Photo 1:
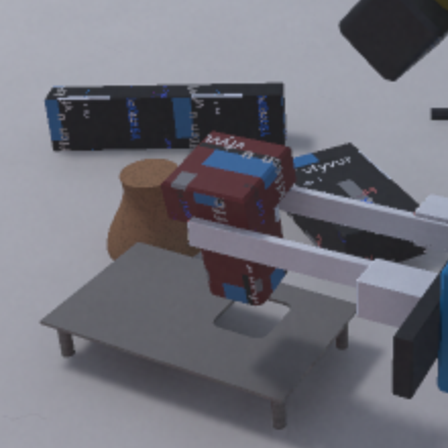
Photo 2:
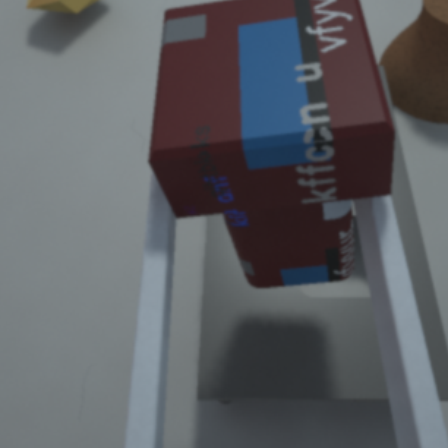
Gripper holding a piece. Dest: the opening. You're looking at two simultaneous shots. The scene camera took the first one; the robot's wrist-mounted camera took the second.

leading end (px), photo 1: (249, 279)
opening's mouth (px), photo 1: (252, 314)
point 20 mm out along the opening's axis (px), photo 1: (248, 271)
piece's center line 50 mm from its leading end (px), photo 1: (227, 167)
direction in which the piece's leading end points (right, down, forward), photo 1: [0.04, 0.83, 0.55]
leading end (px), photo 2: (295, 235)
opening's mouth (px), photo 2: (340, 254)
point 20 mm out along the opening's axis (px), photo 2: (350, 214)
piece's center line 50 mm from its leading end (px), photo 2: (262, 64)
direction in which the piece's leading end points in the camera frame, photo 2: [0.17, 0.64, 0.75]
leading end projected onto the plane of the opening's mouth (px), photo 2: (289, 291)
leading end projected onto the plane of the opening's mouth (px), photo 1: (255, 343)
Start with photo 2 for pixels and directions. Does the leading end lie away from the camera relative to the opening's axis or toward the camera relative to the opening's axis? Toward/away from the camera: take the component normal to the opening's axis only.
toward
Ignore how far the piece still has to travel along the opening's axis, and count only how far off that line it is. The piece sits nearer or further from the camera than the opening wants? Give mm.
Nearer, 13 mm.
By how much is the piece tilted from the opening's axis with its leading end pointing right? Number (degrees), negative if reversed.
8
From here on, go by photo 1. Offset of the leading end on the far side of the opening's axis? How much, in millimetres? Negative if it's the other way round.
-17
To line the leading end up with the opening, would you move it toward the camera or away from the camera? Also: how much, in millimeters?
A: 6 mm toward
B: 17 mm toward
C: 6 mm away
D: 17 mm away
D
